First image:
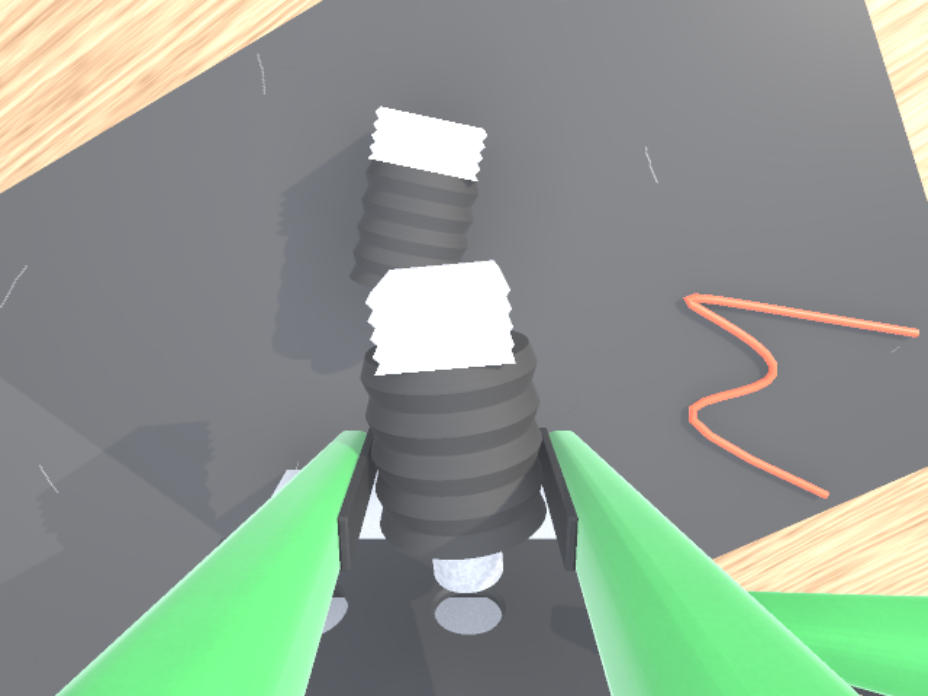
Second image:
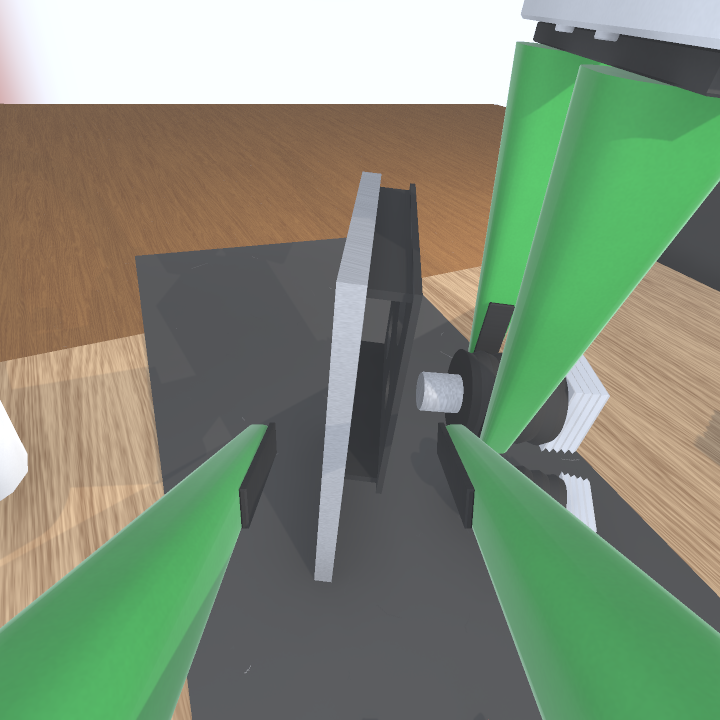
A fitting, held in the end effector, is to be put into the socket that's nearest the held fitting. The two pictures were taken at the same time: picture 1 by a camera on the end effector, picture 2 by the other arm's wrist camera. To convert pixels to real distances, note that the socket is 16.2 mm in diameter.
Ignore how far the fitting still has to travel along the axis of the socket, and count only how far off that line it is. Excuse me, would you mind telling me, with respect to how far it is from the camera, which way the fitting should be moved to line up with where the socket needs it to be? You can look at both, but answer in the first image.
Farther from the camera
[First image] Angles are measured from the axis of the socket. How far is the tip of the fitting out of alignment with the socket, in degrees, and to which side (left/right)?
5 degrees, right
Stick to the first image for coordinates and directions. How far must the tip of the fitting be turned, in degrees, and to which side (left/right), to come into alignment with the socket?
5 degrees, left
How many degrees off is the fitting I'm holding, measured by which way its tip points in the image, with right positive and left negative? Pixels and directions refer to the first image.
5°
